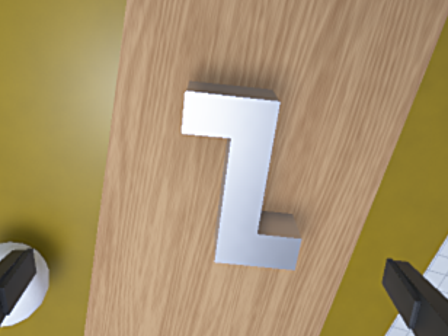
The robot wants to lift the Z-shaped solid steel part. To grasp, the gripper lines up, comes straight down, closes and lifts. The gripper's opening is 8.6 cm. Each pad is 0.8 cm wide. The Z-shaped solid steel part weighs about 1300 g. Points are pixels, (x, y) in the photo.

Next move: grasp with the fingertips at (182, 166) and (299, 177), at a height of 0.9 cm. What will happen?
It's held firmly, and lifts cleanly.
